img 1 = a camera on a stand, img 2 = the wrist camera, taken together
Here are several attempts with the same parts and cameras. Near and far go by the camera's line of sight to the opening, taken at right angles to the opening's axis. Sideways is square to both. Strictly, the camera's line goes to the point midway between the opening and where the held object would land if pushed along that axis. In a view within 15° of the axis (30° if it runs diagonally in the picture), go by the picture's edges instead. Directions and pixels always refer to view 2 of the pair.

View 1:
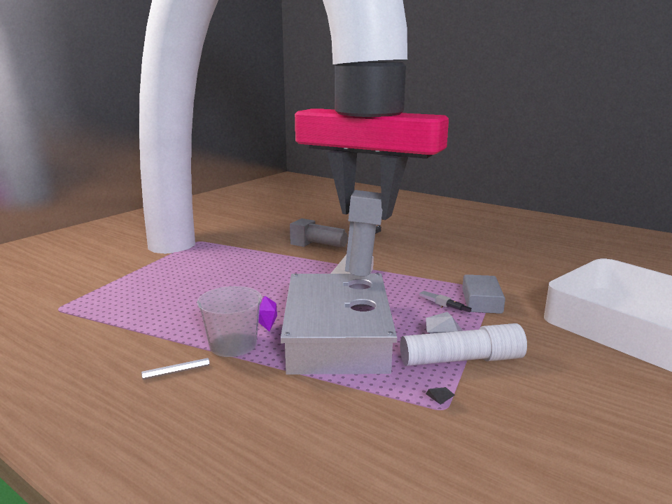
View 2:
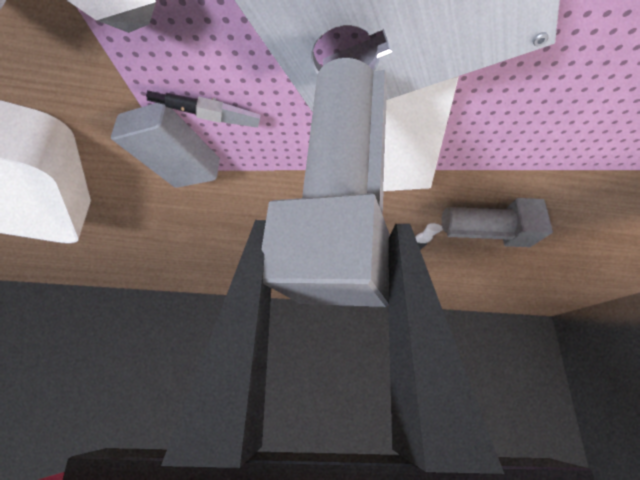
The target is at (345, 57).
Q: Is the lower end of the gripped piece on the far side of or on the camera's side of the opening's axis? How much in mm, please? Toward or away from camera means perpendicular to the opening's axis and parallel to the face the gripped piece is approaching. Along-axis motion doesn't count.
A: camera's side, 0.6 mm

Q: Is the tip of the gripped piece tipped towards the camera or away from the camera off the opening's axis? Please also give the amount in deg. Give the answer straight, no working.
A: towards, 3.4 degrees

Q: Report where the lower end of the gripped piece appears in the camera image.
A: (346, 80)

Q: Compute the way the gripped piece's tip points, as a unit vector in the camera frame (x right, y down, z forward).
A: [0.09, -0.94, 0.34]

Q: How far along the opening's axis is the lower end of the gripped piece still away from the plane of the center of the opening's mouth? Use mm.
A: 13.6 mm

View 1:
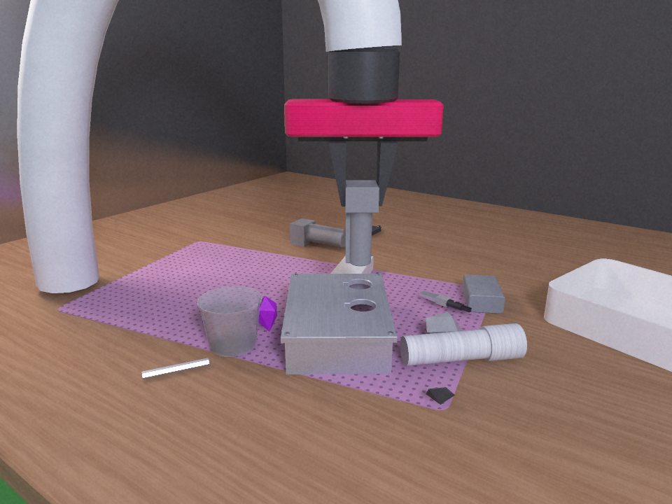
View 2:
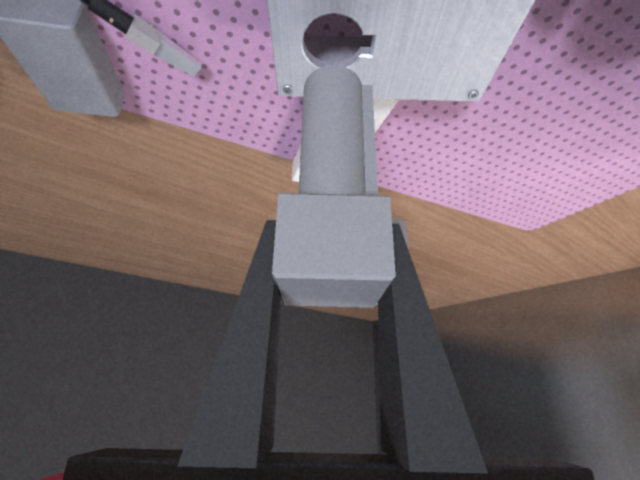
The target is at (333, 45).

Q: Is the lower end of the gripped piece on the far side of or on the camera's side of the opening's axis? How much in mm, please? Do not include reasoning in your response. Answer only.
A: 0.0 mm

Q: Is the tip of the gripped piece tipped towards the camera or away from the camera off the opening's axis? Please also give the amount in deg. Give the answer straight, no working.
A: 0.0 degrees

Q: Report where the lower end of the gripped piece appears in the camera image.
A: (332, 88)

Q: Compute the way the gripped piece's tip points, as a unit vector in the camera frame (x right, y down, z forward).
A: [0.02, -0.91, 0.40]

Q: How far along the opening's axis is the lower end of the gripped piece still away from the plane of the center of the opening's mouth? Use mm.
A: 25.4 mm

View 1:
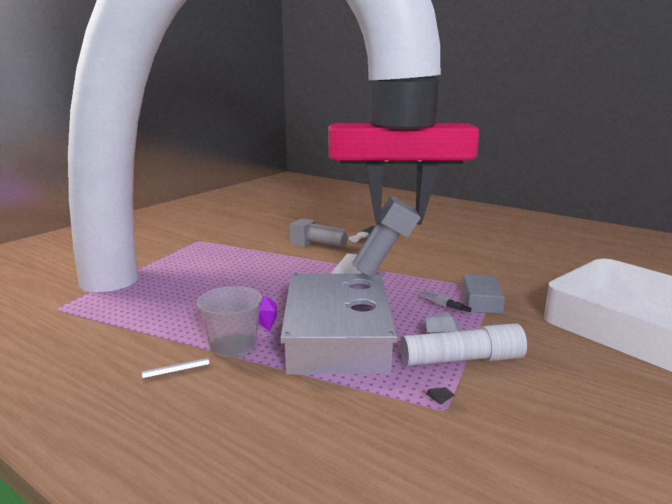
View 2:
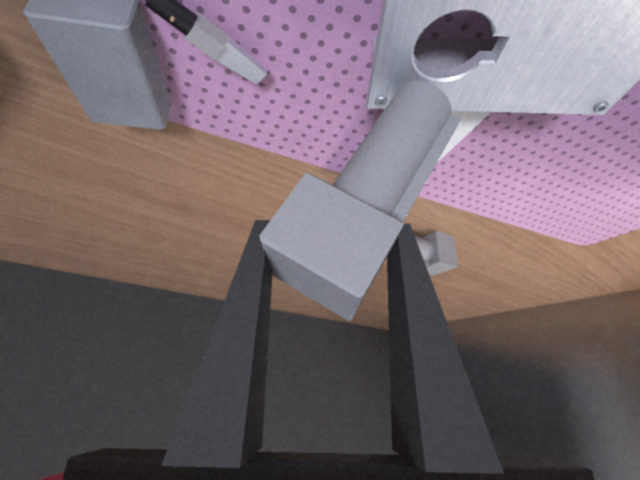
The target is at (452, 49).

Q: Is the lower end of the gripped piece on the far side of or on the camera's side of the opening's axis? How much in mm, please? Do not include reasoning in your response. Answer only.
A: far side, 15.3 mm

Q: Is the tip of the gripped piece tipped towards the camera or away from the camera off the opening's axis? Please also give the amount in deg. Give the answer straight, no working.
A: away, 12.8 degrees

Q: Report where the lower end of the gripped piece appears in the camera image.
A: (423, 105)

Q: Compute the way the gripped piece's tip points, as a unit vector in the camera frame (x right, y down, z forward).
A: [0.52, -0.78, 0.35]

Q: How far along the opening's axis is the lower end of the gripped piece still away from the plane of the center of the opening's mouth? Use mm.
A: 7.9 mm

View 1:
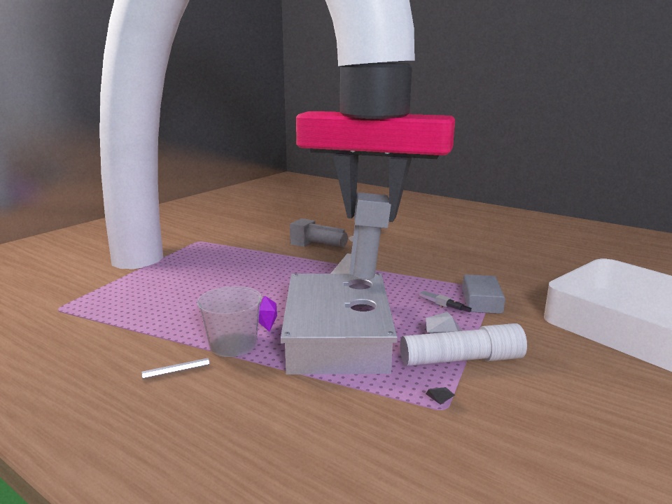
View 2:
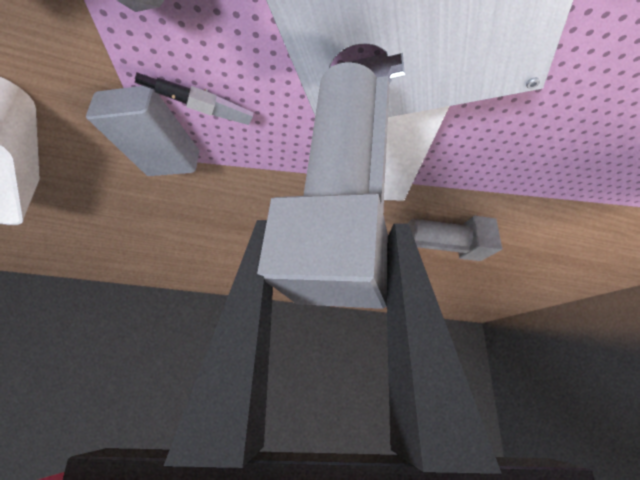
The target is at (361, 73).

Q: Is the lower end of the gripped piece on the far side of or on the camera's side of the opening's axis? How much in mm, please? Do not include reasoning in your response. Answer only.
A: camera's side, 5.8 mm

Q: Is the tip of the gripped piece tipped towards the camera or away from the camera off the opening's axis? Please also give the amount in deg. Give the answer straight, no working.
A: towards, 1.0 degrees

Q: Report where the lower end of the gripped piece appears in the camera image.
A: (349, 85)

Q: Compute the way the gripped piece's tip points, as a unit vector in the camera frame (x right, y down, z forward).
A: [0.11, -0.92, 0.38]

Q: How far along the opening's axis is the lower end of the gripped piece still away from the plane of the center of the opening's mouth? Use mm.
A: 12.7 mm

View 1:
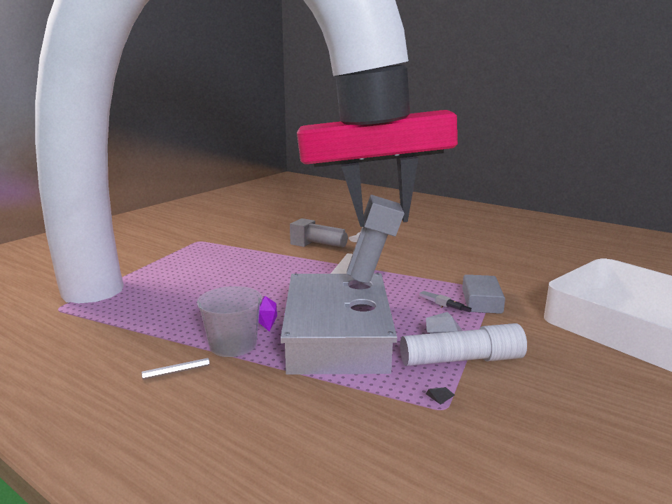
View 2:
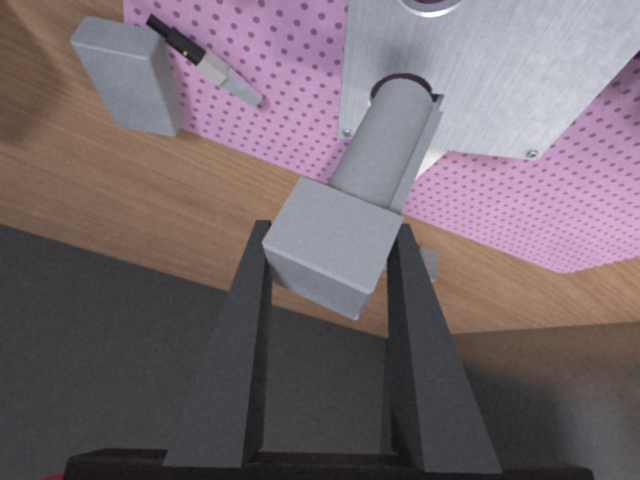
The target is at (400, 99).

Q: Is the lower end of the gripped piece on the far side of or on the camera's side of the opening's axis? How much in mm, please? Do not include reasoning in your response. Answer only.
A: camera's side, 9.4 mm

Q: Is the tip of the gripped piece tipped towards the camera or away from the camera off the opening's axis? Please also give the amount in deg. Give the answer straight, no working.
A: away, 4.4 degrees

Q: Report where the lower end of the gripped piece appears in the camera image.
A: (404, 102)

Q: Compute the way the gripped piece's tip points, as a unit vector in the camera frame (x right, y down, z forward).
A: [0.42, -0.82, 0.39]

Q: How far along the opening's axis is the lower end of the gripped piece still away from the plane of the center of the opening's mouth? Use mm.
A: 11.6 mm

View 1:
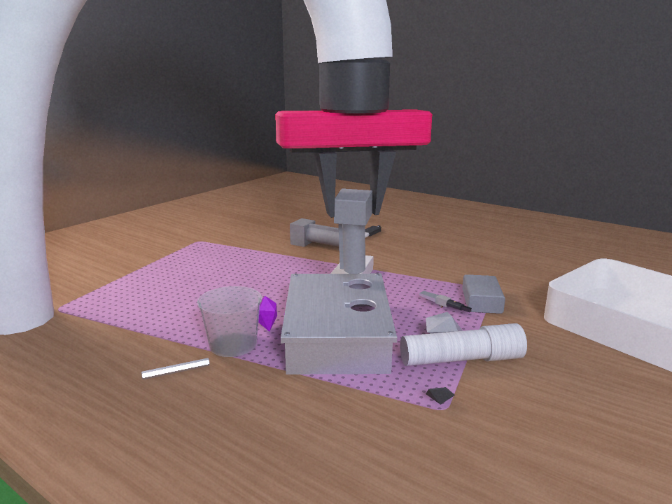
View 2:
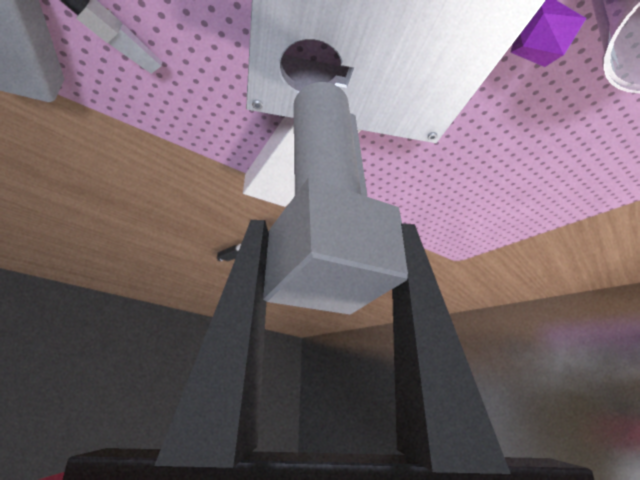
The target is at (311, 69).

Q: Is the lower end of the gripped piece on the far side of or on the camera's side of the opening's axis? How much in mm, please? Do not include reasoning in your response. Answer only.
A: far side, 5.2 mm

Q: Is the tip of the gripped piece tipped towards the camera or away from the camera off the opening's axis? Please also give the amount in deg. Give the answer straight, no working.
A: away, 5.7 degrees

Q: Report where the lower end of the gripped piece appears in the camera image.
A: (320, 105)

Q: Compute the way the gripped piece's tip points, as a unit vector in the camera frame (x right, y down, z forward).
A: [-0.05, -0.85, 0.52]

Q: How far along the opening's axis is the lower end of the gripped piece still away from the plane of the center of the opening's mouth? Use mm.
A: 15.6 mm
